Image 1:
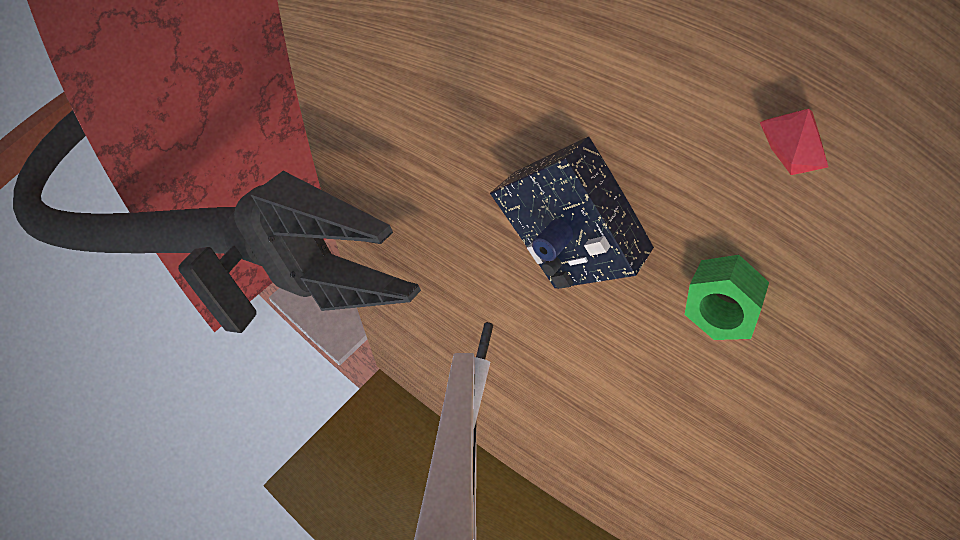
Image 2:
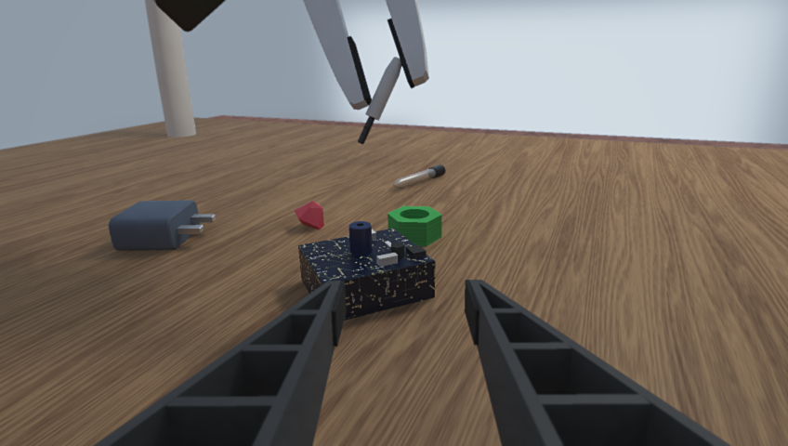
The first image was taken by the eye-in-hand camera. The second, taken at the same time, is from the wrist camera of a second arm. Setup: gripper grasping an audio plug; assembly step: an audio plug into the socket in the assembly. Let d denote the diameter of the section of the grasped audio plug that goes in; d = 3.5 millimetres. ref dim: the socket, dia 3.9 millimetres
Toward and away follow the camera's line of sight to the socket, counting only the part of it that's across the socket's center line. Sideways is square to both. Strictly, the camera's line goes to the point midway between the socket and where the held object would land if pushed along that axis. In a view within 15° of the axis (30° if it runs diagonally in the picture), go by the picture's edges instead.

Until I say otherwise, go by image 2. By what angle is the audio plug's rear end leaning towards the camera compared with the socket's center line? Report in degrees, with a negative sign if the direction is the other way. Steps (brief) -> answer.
If it were straight, the audio plug would be seen about 79° from end-on
It's seen about 91° from end-on
Its rear end leans 91 - 79 = 12° further from the camera, so its tip points nearer to the camera
Answer: -12
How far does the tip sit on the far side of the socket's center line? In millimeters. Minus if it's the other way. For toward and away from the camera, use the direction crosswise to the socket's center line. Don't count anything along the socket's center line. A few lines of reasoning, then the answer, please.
Image 2: tip at (360, 143), socket at (360, 224)
Image 1: tip at (489, 323), socket at (543, 250)
Let g be the gap along the axis, d the offset away from image 2's camera, and s the offset to the right in image 2
s ≈ 2.1 mm
In image 2 it looks 40.3 mm out along the axis: 0.93 g + 0.36 d = 40.3
In image 1 it looks 32.9 mm out along the axis: 0.79 g - 0.46 d + 0.41 s = 32.9
Solving: g = 42.2 mm, d = 2.9 mm
Answer: 2.9
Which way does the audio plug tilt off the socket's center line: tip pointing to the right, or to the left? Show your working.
Tip at (360, 143)
30 mm back along its center line: (385, 87)
If it were straight, that would be at (357, 80)
The difference has a component of 28.3 px to the right
At about 2.08 px/mm, that's 28.3 / 2.08 = 13.6 mm
Its rear end leans asin(13.6 / 30) = 27° that way, so its tip points to the left
Answer: left
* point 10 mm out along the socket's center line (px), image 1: (530, 265)
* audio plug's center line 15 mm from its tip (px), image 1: (479, 362)
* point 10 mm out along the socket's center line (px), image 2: (359, 206)
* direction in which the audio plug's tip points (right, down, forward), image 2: [-0.42, 0.90, 0.09]
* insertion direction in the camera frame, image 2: [0.02, 0.94, 0.34]
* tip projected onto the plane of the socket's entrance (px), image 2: (363, 222)
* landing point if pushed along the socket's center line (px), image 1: (549, 255)
